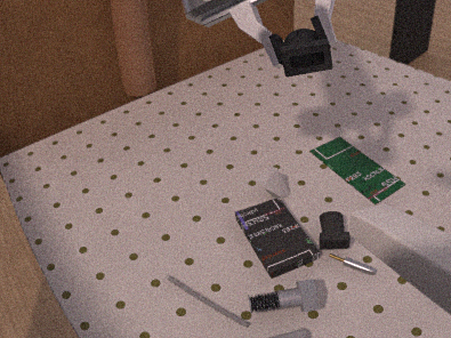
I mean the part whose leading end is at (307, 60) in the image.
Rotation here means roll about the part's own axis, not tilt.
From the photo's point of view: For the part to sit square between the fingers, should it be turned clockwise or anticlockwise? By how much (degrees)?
Anticlockwise, 15 degrees
